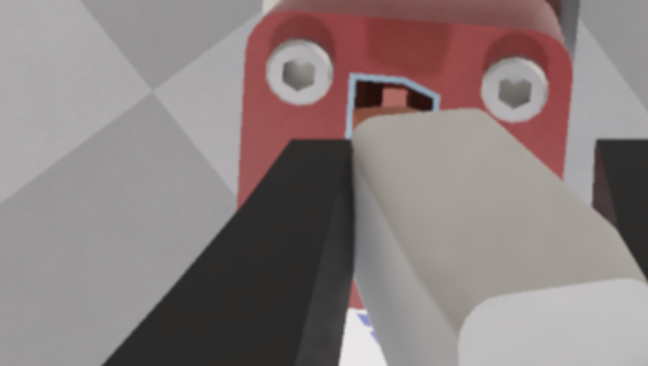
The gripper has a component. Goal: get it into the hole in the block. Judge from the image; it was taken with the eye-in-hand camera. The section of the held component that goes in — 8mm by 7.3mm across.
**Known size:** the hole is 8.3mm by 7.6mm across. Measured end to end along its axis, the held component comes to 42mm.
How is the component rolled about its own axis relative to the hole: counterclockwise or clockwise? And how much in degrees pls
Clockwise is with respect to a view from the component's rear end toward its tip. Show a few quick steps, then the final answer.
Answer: Across its tip, its midline runs from (352,153) to (433,145)
Matched to the hole, that would run from (352,150) to (433,149)
So it's rolled about 5° counterclockwise
=> 5° counterclockwise
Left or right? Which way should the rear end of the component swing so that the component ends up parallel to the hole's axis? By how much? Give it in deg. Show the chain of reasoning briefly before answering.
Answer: Tip at (393,149)
30 mm back along its center line: (492,298)
If it were straight, that would be at (348,335)
The difference has a component of 131.0 px right
At about 16.98 px/mm, that's 131.0 / 16.98 = 7.7 mm
Its rear end leans asin(7.7 / 30) = 15° that way, so its tip points left
=> 15° left
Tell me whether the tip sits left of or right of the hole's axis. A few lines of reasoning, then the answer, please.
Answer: Tip at (393,149), hole at (392,124)
Gap along the axis ≈ 6.6 mm
Pushed straight in, it lands at (399,124)
Its miss has a component of 6.9 px right
Scale that way ≈ 10.5 px/mm
Offset = 6.9 / 10.5 = 0.7 mm
=> Right
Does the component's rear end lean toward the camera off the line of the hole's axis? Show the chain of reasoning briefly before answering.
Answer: Tip at (393,149)
30 mm back along its center line: (492,298)
If it were straight, that would be at (348,335)
The difference has a component of 58.3 px toward the camera
At about 16.01 px/mm, that's 58.3 / 16.01 = 3.6 mm
Its rear end leans asin(3.6 / 30) = 7° that way, so its tip points away from the camera
=> Yes
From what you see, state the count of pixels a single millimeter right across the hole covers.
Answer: 10.5
